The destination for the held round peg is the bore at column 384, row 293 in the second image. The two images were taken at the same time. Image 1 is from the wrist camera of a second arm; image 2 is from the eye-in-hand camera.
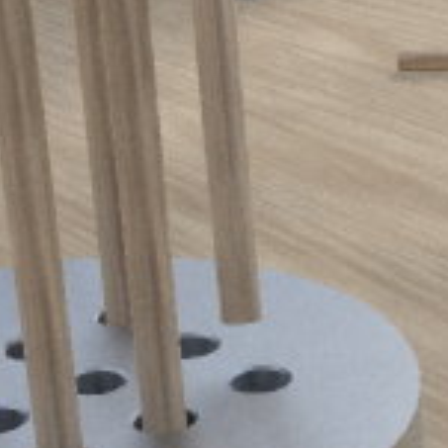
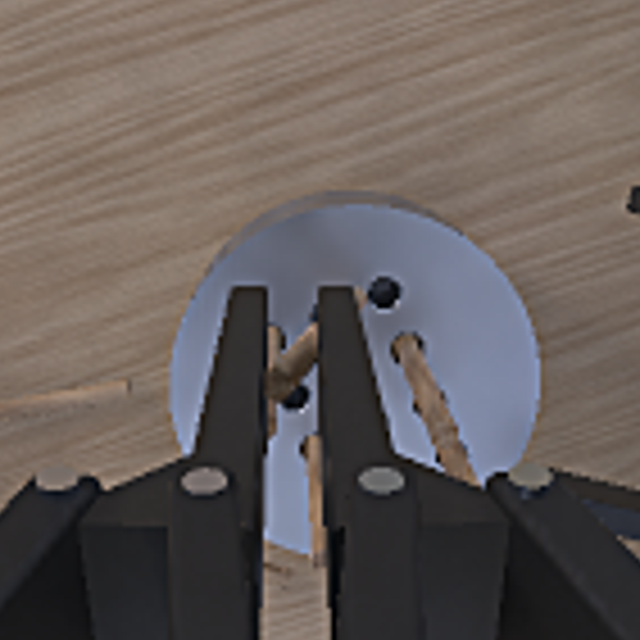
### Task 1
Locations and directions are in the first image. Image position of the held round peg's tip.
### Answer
[241, 320]

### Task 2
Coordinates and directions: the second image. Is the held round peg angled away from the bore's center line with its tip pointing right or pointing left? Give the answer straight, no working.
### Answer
Right

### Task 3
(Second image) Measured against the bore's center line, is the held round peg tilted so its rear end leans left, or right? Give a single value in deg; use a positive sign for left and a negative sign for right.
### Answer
12.6

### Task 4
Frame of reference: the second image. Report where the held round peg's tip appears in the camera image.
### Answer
[356, 298]

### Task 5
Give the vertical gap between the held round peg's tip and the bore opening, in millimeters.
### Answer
4.5 mm

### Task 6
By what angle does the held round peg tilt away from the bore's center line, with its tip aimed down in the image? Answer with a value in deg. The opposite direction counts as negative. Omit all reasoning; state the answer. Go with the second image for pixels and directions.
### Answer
2.2

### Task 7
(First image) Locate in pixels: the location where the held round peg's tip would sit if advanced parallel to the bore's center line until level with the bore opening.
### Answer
[244, 357]

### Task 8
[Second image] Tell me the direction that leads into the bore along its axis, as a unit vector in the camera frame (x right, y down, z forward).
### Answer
[-0.05, -0.14, 0.99]

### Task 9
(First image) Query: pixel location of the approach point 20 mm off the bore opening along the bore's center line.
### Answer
[247, 208]

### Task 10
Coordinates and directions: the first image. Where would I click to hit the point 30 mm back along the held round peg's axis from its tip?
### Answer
[217, 49]

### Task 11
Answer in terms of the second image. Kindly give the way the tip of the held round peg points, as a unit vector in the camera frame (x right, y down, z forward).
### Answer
[0.17, -0.10, 0.98]

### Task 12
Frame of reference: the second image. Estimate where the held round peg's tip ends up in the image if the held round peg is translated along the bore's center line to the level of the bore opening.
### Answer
[354, 294]

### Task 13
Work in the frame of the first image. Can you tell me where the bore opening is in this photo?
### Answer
[259, 378]

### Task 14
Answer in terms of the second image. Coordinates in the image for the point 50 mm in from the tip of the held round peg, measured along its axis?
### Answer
[304, 354]

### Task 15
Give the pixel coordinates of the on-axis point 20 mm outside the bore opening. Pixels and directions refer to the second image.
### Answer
[394, 315]
